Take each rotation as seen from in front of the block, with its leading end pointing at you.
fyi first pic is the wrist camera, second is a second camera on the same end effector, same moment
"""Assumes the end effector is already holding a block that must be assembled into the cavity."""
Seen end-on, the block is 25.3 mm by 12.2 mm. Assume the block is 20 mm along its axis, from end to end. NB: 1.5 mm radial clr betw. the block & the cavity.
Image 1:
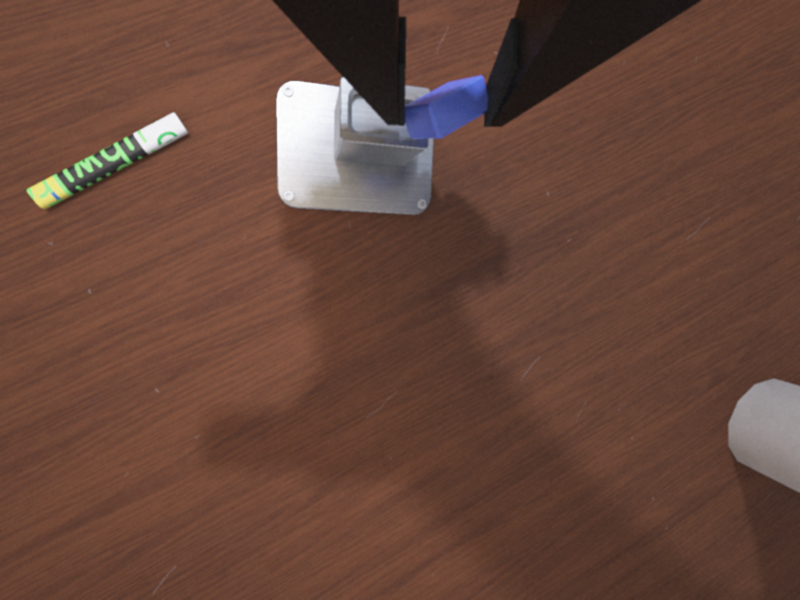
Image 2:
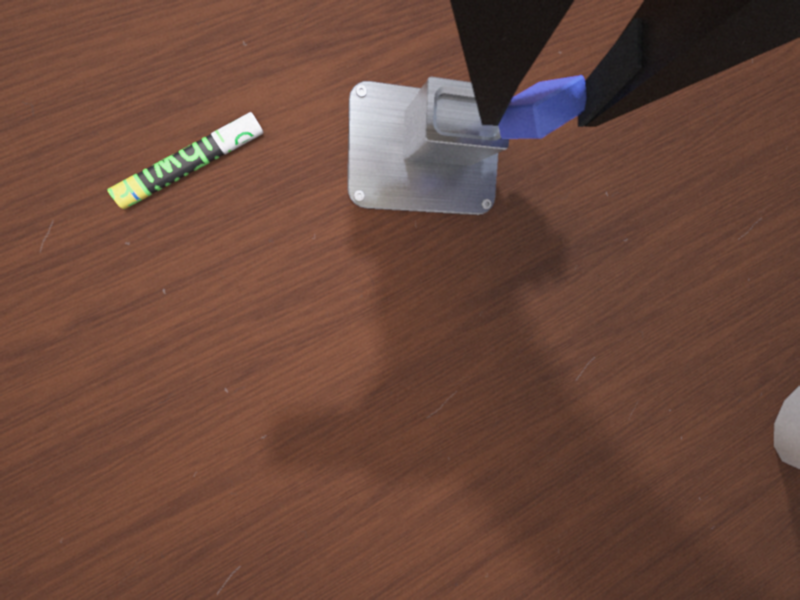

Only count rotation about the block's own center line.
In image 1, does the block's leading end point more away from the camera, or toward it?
away
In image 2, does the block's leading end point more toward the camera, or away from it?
away
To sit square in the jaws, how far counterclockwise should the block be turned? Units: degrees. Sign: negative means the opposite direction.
25
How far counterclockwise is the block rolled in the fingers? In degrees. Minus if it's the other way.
-25
